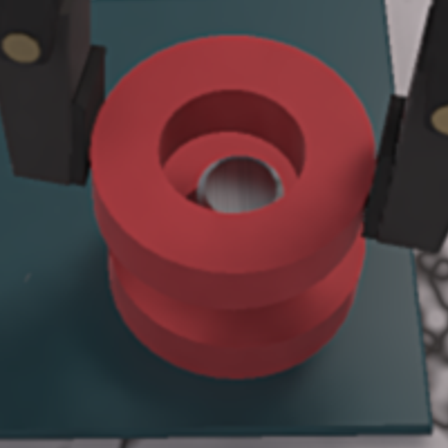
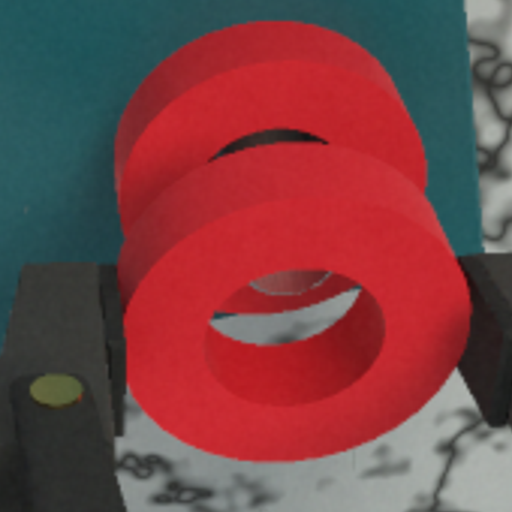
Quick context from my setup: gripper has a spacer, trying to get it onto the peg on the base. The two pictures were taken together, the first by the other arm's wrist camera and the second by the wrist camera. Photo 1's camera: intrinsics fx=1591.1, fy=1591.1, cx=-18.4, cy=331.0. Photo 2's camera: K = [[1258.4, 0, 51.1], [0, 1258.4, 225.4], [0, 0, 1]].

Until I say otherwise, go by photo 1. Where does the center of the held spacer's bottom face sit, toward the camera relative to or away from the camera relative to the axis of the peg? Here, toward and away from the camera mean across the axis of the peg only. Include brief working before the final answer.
Photo 1: leading end at x=228, y=190, peg at x=240, y=187
Photo 2: leading end at x=278, y=280, peg at x=290, y=259
Let g be the gap along the axis, d the offset away from photo 1's camera, and s the offset to the right in photo 1
s ≈ -1.6 mm
In photo 1 it looks -0.6 mm out along the axis: 0.53 g + 0.85 d + 0.01 s = -0.6
In photo 2 it looks 1.8 mm out along the axis: 0.63 g - 0.76 d + 0.16 s = 1.8
Solving: g = 1.4 mm, d = -1.6 mm
Final answer: Toward

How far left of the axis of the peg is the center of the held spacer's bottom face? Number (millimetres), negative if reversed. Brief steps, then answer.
Leading end at x=228, y=190, peg at x=240, y=187
Gap along the axis ≈ 1.4 mm
Pushed straight on, it lands at x=227, y=196
Its miss has a component of 12.0 px left
Scale that way ≈ 7.42 px/mm
Offset = 12.0 / 7.42 = 1.6 mm
Final answer: 1.6
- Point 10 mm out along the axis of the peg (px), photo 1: x=244, y=146
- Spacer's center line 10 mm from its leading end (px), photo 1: x=231, y=150
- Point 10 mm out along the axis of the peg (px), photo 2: x=307, y=317
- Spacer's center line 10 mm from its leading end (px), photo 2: x=293, y=339
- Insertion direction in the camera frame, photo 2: [-0.02, -0.58, 0.81]
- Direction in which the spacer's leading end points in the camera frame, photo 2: [-0.02, -0.59, 0.81]
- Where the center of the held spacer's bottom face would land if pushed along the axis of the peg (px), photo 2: x=275, y=272
